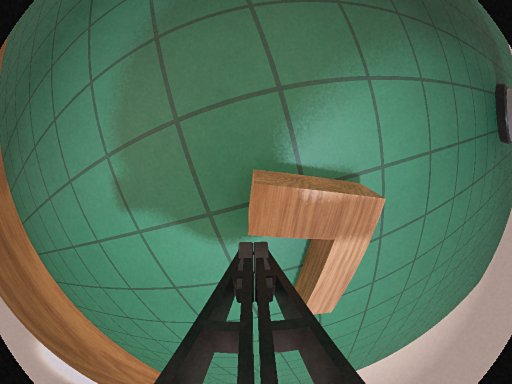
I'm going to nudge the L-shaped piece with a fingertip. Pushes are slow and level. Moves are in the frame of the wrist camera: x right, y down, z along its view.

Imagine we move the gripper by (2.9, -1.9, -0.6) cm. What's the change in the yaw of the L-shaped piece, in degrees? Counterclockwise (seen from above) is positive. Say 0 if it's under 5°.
-23
